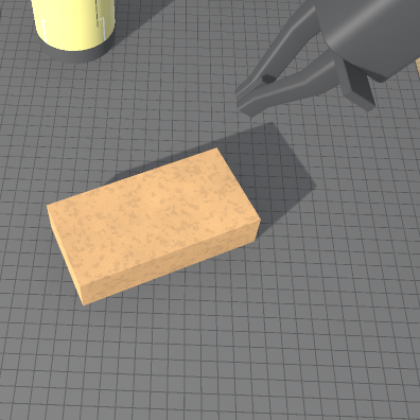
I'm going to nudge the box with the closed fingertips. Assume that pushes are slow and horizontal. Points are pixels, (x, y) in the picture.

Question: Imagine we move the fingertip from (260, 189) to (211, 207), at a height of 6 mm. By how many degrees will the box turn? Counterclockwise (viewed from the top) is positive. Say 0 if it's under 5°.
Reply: 0
